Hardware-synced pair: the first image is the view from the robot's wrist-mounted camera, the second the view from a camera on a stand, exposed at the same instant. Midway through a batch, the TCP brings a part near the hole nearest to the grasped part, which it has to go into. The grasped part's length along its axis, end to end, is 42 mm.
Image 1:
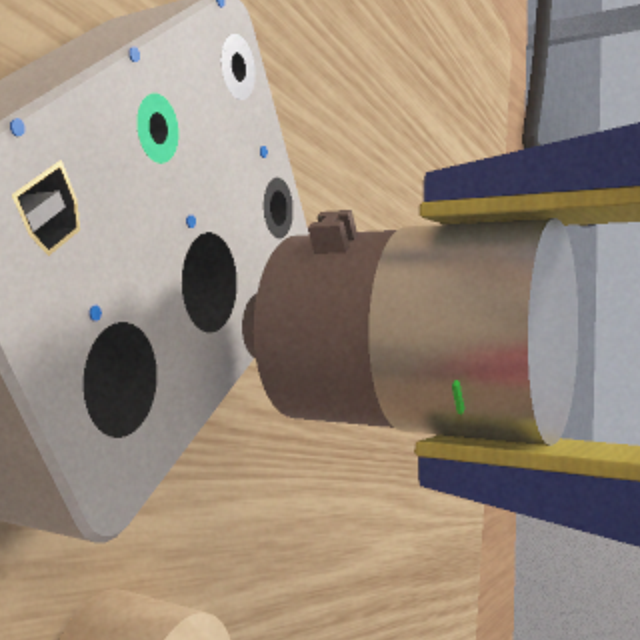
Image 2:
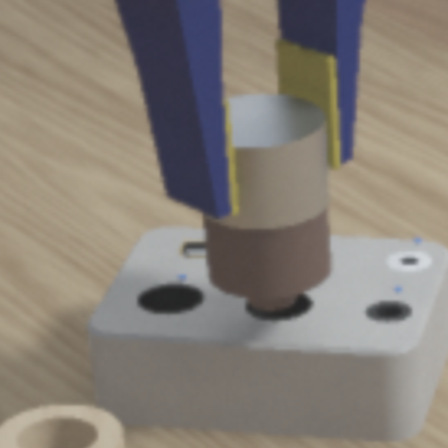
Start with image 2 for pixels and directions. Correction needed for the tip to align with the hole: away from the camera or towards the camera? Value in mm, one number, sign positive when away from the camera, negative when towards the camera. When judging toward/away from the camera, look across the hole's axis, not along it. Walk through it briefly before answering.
Image 2: tip at (271, 299), hole at (279, 305)
Image 1: tip at (259, 325), hole at (210, 282)
Let g be the gap along the axis, d the offset away from image 2's camera, and s the offset to the right in image 2
s ≈ -1.5 mm
In image 2 it looks 1.3 mm out along the axis: 0.89 g + 0.46 d = 1.3
In image 1 it looks 7.3 mm out along the axis: 0.83 g - 0.39 d + 0.39 s = 7.3
Solving: g = 5.7 mm, d = -8.1 mm
Final answer: 8.1
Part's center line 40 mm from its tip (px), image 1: (537, 331)
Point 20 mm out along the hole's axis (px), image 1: (331, 280)
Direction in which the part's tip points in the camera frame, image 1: [-0.80, -0.01, 0.60]
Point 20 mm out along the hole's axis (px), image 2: (273, 223)
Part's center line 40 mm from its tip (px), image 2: (259, 129)
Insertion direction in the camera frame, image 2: [0.02, 0.82, 0.58]
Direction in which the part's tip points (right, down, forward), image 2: [0.02, 0.82, 0.58]
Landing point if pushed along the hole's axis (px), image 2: (273, 322)
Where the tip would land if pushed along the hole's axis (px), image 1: (227, 325)
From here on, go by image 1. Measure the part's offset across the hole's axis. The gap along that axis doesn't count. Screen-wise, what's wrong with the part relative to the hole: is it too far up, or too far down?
It's too far down on the screen.
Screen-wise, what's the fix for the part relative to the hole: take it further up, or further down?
Take it further up on the screen.
